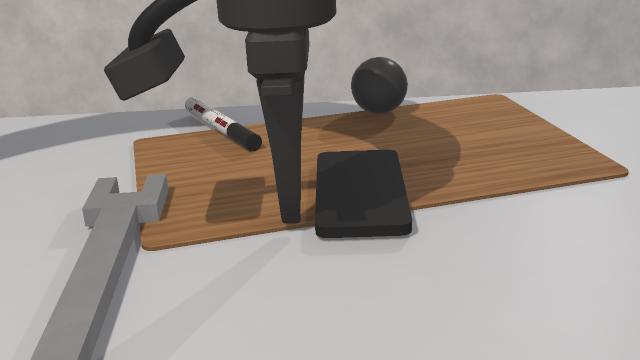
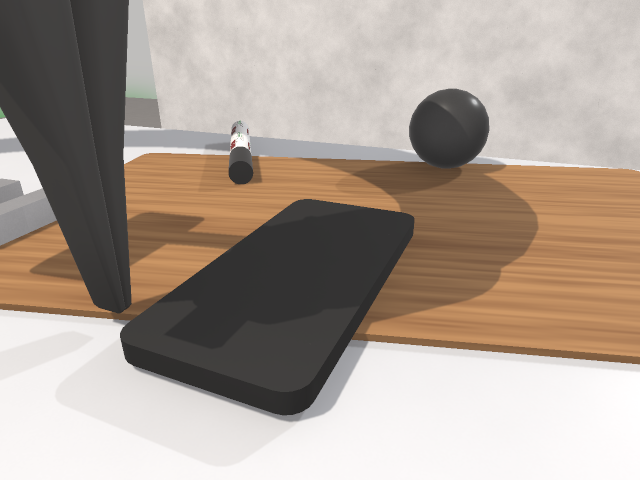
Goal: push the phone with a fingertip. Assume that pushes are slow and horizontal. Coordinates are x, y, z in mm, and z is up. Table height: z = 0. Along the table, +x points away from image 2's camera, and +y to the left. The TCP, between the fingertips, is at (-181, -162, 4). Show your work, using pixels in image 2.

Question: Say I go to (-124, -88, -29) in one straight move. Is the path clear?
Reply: Path of the gripper's tip: (113, 307) to (24, 300)
Height above the table: 4 mm to -29 mm
After 13 mm, a finger hits the table at (91, 300).
Answer: No.
